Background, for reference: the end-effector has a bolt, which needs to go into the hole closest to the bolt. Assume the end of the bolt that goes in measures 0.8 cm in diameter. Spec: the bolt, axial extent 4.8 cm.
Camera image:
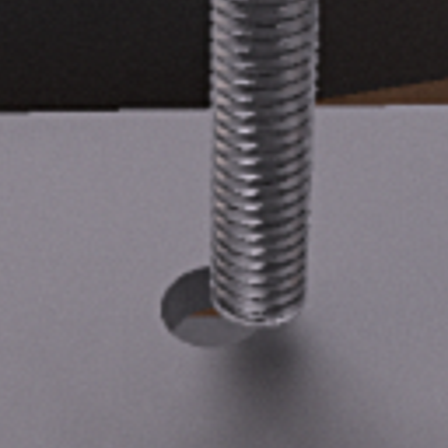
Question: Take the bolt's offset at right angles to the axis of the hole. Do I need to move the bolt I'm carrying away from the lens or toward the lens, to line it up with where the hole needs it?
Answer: I need to move it away from the lens.
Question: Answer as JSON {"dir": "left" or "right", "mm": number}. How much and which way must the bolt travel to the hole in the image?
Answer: {"dir": "left", "mm": 4}
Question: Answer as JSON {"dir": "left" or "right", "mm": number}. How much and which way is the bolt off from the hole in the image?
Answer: {"dir": "right", "mm": 4}
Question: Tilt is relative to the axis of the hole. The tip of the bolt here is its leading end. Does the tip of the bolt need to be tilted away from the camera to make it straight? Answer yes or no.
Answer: yes
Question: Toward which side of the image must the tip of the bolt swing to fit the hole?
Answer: Right
